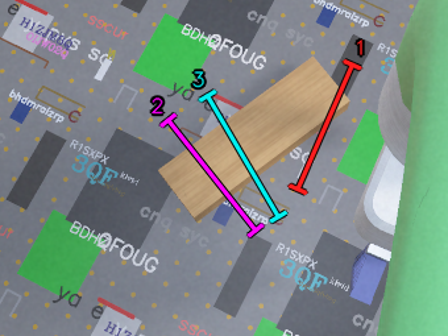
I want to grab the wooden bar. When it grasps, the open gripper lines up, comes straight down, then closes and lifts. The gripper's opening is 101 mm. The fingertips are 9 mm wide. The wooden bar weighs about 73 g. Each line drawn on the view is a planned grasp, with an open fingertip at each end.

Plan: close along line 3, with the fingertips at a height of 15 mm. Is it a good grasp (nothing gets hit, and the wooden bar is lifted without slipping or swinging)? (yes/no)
yes
